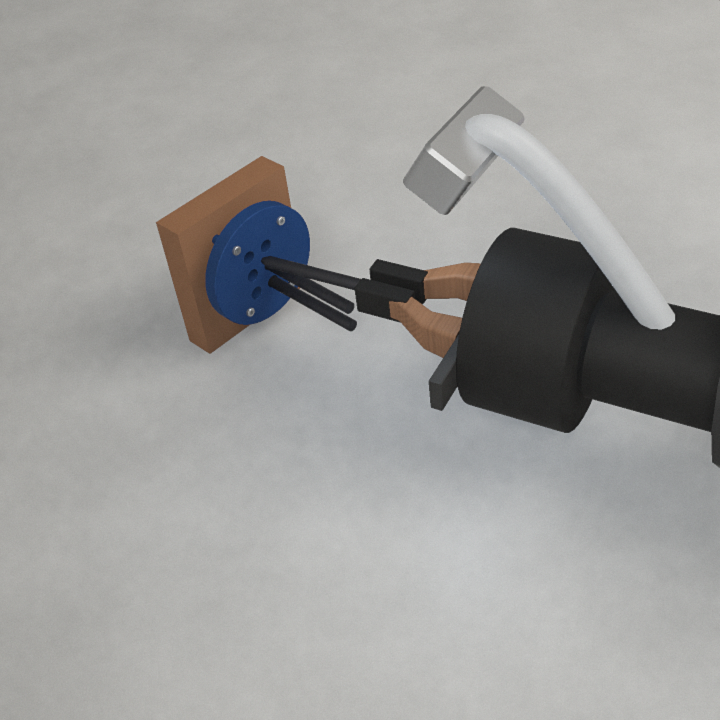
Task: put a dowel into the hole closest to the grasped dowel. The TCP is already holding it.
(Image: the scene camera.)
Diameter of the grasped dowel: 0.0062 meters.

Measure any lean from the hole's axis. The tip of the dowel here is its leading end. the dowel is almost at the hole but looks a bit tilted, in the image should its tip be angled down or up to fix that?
its tip should be angled up.
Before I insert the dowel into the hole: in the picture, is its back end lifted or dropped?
Lifted
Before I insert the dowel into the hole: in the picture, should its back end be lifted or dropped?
Dropped
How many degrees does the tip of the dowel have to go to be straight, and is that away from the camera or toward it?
10°, away from the camera
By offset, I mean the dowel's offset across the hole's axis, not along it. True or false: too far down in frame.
False
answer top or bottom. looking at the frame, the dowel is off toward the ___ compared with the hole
top
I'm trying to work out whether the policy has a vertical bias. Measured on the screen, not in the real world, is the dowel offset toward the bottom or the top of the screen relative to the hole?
Top
